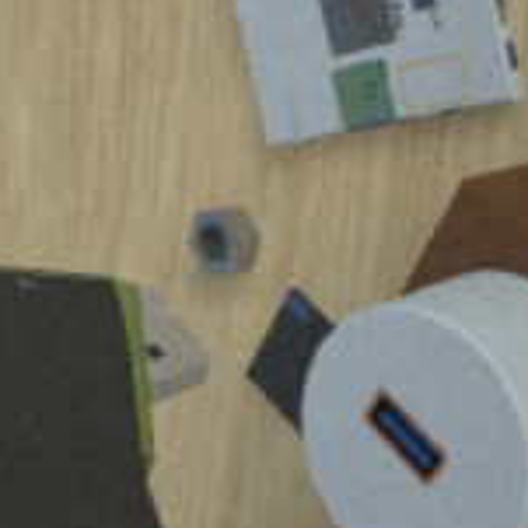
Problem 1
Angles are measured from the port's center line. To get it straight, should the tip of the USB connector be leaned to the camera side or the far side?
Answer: Lean it 10° to the far side.

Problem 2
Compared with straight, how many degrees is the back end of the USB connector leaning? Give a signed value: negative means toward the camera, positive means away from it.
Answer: +10°

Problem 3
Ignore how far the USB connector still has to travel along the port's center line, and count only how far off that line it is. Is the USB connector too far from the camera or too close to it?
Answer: Too close to the camera, by 7.5 mm.

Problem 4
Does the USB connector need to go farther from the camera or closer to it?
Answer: Farther from the camera, by 7.5 mm.

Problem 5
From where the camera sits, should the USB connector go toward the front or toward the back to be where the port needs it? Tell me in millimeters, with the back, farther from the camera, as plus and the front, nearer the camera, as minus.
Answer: +7.5 mm

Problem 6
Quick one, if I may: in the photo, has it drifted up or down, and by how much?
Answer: Up, 21.4 mm

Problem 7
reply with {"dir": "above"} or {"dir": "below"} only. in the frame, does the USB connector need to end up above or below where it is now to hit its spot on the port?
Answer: {"dir": "below"}

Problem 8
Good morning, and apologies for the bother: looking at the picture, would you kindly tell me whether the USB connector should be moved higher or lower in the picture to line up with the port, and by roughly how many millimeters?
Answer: Lower, by 21.4 mm
